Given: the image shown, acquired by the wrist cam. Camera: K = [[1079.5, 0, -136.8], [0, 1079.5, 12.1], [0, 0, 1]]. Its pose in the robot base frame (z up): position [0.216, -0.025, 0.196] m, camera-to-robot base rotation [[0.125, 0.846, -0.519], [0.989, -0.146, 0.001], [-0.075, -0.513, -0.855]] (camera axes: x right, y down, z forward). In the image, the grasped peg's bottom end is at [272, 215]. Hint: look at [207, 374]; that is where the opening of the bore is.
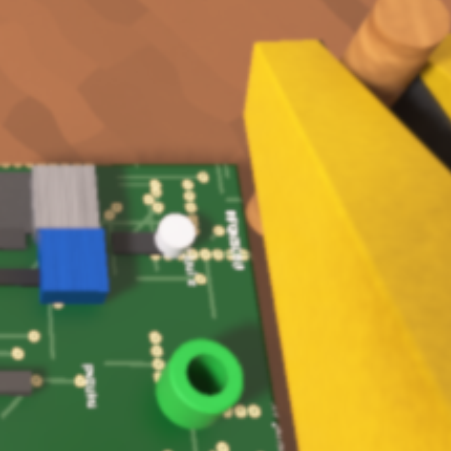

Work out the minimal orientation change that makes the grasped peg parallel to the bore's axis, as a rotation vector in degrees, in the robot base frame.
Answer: [0, 0, 0]
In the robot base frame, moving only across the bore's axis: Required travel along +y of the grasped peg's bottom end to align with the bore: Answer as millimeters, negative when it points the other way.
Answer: 0.3
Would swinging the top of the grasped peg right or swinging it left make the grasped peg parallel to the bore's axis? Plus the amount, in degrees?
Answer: 0 degrees
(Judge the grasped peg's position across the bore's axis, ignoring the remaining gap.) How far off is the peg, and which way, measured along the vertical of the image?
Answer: 6.4 mm toward the top
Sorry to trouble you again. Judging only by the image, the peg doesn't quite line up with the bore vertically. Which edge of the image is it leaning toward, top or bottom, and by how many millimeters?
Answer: Top, 6.4 mm
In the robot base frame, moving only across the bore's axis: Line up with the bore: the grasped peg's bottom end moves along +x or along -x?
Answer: +x
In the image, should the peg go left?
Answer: No
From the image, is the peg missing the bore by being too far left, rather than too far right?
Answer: Yes
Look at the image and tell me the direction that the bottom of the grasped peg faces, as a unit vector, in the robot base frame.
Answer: [0.00, 0.00, -1.00]
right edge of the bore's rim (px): [227, 374]
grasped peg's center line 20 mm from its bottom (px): [326, 138]
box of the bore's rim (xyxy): [185, 353, 228, 395]
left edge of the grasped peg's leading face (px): [247, 215]
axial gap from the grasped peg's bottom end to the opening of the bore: 46.7 mm
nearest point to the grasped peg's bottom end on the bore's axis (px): [295, 273]
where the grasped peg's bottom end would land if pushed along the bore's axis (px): [191, 329]
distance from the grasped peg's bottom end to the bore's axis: 6.5 mm
